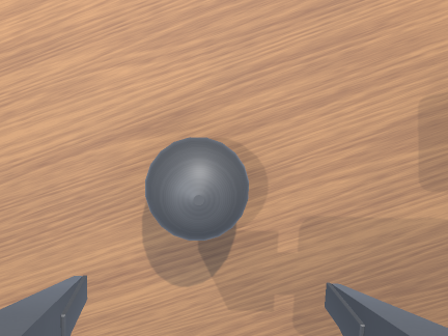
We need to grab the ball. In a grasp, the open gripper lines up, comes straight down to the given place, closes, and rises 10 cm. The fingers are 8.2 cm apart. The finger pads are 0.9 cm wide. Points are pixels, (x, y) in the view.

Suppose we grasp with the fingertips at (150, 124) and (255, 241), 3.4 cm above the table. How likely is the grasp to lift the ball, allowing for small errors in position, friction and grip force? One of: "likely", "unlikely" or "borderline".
likely
